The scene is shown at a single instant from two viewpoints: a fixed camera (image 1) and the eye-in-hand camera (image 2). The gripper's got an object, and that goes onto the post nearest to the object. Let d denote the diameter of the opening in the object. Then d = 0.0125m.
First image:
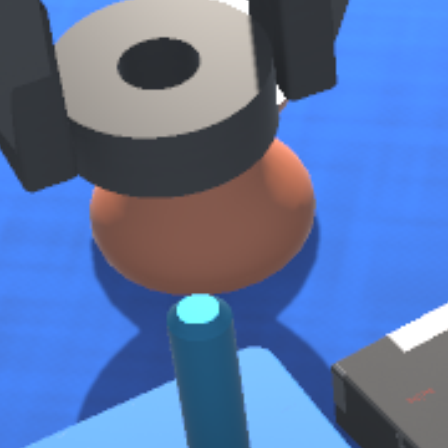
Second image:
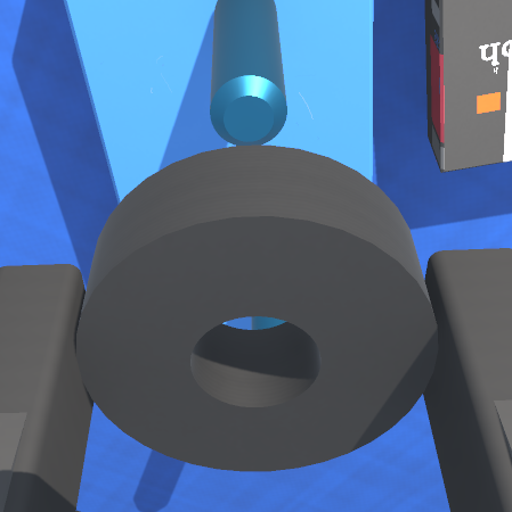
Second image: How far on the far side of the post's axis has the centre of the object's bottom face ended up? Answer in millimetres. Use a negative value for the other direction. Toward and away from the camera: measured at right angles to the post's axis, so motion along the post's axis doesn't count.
-0.5
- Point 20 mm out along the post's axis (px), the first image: (184, 217)
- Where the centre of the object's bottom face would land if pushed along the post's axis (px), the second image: (248, 115)
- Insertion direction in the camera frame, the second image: [0.02, -0.69, 0.72]
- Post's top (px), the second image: (248, 119)
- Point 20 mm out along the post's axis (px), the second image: (251, 197)
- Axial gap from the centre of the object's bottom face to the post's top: 38.0 mm
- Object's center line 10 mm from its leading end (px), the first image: (160, 72)
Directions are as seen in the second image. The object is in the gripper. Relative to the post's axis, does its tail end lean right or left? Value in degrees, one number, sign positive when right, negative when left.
0
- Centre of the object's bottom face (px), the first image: (168, 125)
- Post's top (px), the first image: (198, 309)
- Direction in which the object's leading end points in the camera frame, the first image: [0.04, 0.61, 0.79]
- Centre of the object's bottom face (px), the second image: (253, 287)
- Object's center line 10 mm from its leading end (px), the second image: (255, 353)
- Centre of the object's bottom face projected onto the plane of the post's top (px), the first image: (196, 307)
